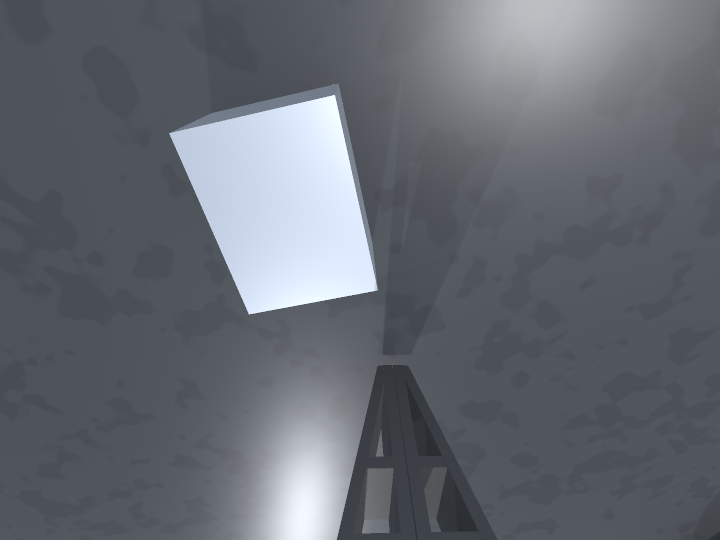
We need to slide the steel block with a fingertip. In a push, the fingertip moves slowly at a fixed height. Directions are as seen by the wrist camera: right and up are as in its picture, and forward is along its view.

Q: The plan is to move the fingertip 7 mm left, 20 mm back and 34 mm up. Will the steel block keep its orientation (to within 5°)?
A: No.
